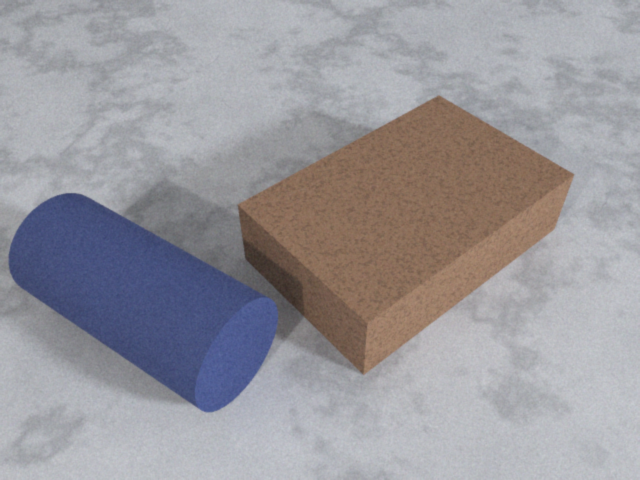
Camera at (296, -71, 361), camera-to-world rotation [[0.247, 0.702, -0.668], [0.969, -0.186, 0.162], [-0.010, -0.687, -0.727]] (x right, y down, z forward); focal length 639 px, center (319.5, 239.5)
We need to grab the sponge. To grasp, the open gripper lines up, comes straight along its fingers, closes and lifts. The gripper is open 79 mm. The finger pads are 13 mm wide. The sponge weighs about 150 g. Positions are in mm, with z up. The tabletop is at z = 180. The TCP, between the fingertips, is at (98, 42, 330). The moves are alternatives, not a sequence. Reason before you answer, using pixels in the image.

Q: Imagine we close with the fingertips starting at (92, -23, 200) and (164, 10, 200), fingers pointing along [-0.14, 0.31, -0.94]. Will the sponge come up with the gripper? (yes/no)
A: Open fingertips: (315, 139) and (459, 249)
Their height above the table: 20 mm
Way in: a finger hits the sponge at (443, 246).
Answer: no

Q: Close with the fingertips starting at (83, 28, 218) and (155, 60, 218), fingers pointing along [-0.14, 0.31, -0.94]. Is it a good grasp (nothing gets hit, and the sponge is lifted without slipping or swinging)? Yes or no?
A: Open fingertips: (429, 70) and (595, 167)
Their height above the table: 38 mm
Way in: clear.
Between the pads: nothing. They close 8 mm short of it.
Answer: No

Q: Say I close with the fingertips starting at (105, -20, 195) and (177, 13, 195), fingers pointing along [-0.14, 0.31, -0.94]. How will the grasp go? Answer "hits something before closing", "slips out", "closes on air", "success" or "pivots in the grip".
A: Open fingertips: (331, 167) and (481, 286)
Their height above the table: 15 mm
Way in: clear.
The fingers overlap it by 17 mm from their tips.
Width at the pads: 66 mm
Once gripped, the pads press on it head-on.
Weight: about 150 g
Center of mass: (405, 217)
The pads can hold that.
Answer: success
